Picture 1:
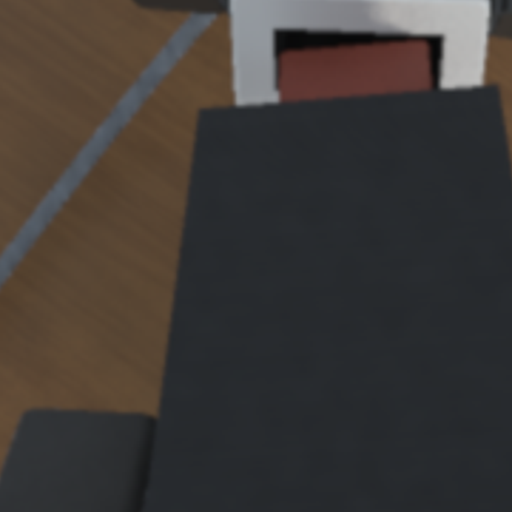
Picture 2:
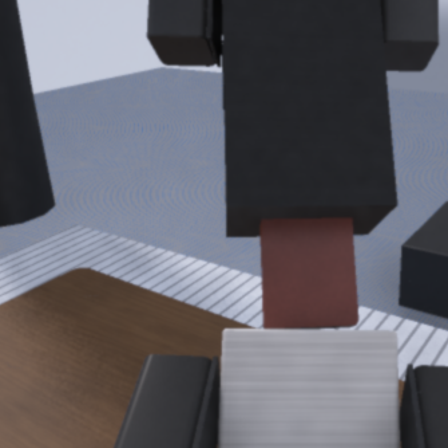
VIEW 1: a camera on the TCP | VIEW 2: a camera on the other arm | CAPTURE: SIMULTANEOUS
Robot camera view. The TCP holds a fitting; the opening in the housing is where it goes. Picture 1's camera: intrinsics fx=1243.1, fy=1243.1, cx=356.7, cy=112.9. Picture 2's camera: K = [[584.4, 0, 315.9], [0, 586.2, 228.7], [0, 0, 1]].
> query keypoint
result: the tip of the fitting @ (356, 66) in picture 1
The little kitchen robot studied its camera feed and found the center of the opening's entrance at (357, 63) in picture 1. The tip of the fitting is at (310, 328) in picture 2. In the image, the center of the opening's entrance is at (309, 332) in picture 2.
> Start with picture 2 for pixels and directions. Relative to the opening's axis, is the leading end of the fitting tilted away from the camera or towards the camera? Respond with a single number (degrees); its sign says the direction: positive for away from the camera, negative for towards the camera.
-1

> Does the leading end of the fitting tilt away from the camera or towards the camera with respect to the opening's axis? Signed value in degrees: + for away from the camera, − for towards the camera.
-1

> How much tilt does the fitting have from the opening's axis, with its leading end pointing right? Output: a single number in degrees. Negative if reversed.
+3

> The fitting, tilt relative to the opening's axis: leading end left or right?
Right

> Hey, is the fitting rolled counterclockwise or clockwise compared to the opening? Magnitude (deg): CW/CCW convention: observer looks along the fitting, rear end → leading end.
Counterclockwise, 6°

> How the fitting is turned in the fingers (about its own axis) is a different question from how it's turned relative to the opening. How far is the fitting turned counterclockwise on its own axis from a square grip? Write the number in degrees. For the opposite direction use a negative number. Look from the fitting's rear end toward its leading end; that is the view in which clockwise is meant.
+6
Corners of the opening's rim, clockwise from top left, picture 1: (275, 29), (442, 36), (437, 96), (276, 89)
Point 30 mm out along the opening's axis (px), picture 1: (344, 239)
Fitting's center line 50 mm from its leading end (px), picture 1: (363, 410)
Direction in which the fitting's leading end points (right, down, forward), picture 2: [0.05, 0.97, -0.23]
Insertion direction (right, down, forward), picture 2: [-0.01, 0.98, -0.22]
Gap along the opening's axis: 0.7 mm
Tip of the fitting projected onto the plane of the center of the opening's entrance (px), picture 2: (310, 332)
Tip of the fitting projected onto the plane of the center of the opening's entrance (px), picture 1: (356, 63)
